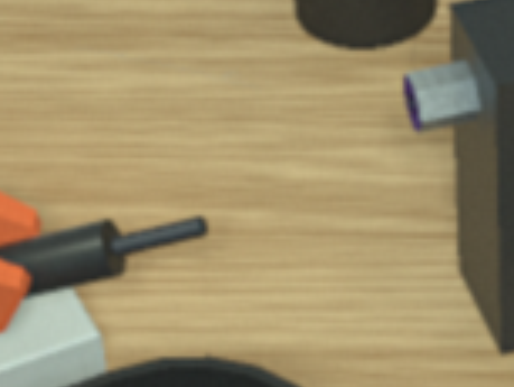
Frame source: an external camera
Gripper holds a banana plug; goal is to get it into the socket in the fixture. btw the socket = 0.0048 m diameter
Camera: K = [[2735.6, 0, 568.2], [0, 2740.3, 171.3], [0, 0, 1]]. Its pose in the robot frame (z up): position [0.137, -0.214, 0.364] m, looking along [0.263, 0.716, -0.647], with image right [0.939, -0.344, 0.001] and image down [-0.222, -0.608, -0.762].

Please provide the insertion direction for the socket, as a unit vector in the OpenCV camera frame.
[0.94, -0.22, 0.26]
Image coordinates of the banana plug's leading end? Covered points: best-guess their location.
(205, 225)
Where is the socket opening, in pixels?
(411, 103)
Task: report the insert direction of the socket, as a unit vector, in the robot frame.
[1.00, 0.00, 0.00]
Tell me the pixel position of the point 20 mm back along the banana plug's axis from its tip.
(103, 249)
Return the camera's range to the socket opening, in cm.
49.3 cm
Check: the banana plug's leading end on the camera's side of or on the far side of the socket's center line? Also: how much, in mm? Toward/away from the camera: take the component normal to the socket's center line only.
Can't tell exactly from this view: probably between 5.0 mm to the far side and 18.0 mm to the far side. I'd look again from closer, or from another side.
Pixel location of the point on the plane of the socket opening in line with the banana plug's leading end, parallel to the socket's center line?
(414, 176)
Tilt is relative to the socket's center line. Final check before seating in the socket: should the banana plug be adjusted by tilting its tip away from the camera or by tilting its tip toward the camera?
It should be adjusted by tilting its tip 27° away from the camera.
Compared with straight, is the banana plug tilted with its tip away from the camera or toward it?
It's tilted with its tip toward the camera.
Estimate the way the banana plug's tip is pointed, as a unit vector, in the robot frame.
[0.89, -0.34, 0.31]
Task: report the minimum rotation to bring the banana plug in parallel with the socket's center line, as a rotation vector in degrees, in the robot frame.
[0, 18, 20]
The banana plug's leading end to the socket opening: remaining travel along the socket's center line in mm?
39.6 mm
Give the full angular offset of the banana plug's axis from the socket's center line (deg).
27
